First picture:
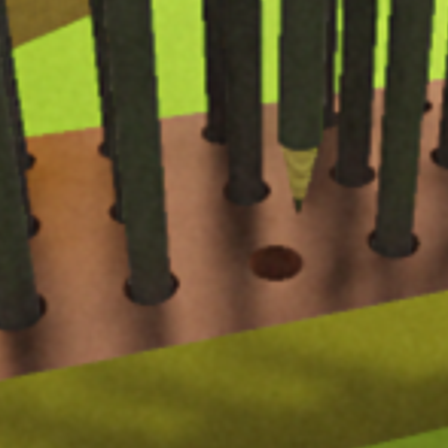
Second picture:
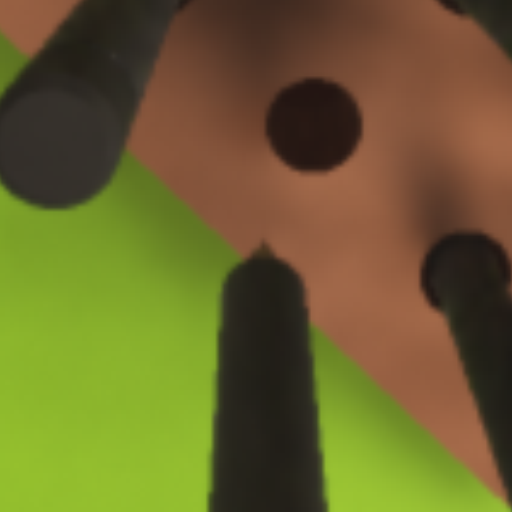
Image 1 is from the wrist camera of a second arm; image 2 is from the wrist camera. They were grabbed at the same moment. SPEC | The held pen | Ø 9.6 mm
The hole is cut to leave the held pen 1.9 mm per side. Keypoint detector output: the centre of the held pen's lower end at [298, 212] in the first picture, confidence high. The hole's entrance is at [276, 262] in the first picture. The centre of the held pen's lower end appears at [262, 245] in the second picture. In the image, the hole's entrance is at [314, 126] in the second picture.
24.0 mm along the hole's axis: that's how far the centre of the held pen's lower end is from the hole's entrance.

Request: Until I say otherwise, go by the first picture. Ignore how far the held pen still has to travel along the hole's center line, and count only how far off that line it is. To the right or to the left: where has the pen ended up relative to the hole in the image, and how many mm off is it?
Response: To the right, 5.0 mm
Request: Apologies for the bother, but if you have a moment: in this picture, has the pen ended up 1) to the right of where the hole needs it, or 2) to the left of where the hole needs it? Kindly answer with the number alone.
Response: 1
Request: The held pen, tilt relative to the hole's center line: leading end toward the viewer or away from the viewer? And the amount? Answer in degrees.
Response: 0°
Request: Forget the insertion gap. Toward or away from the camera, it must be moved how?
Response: Away from the camera
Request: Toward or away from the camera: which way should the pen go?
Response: Away from the camera
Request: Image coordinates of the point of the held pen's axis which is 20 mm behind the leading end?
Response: [299, 137]
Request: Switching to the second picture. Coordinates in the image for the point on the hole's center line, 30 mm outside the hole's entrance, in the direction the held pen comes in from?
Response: [323, 180]
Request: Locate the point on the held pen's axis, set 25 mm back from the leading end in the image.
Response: [264, 314]
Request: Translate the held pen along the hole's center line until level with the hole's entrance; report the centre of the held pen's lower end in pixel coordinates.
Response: [261, 195]
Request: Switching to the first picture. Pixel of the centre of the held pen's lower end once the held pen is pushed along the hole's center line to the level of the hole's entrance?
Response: [296, 294]
